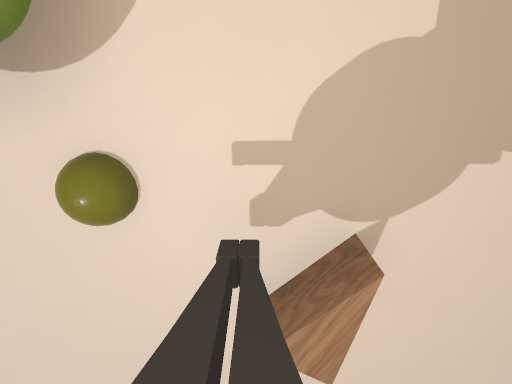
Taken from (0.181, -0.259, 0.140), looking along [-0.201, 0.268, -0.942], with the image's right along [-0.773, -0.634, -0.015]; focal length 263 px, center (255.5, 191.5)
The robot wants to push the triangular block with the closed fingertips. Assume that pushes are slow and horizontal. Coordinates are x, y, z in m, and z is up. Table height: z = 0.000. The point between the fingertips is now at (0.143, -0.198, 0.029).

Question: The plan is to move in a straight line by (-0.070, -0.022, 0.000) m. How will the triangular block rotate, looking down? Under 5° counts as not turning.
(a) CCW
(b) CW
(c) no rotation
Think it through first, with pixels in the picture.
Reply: The push goes from (240, 254) to (373, 300).
In the picture, it goes mostly right.
The center of mass is at (315, 312). Projected to the push's height, it's at (319, 326).
The push's line passes above the center of mass.
Pushing right, above the center of mass, turns it clockwise.
Answer: b

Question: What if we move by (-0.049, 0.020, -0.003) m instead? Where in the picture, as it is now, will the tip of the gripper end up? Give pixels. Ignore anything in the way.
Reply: (287, 324)

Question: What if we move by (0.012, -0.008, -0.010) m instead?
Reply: (232, 219)

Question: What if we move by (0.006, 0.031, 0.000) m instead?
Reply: (193, 287)

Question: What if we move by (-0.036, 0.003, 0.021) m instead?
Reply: (295, 329)
